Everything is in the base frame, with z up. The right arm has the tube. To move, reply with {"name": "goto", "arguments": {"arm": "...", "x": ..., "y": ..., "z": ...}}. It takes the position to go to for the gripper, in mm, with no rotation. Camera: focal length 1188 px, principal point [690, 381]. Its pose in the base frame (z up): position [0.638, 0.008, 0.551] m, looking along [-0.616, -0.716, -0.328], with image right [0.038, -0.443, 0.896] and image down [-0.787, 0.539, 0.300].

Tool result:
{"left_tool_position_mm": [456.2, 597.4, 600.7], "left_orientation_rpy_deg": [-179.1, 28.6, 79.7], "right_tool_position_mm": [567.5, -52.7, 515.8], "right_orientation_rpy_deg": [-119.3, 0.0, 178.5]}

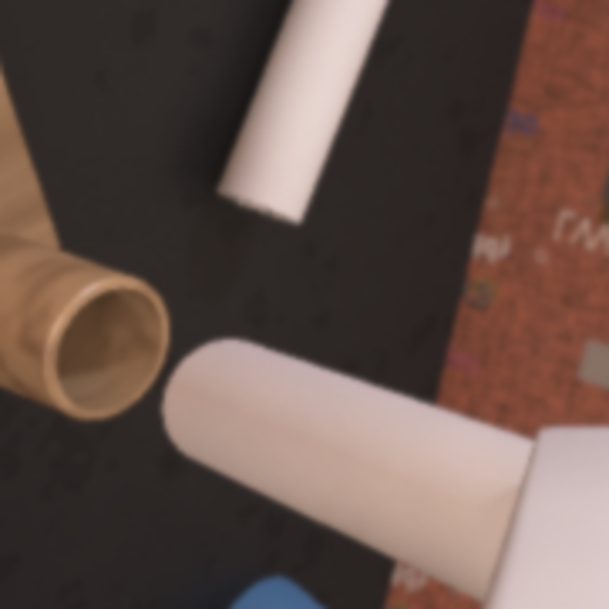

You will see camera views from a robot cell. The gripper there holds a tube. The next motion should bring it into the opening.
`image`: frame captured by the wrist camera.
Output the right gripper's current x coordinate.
567.5
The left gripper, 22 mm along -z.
{"name": "goto", "arguments": {"arm": "left", "x": 456.2, "y": 597.4, "z": 578.7}}
